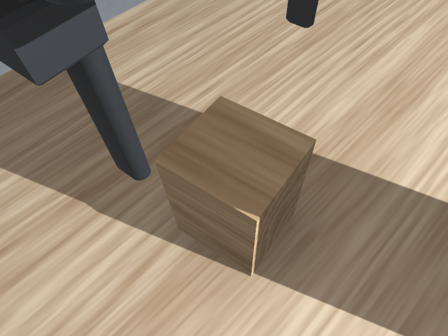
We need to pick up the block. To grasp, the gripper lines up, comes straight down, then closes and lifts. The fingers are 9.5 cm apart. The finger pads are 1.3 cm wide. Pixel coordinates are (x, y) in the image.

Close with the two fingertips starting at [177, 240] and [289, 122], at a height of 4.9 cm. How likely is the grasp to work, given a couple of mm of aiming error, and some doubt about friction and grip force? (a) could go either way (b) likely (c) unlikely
b
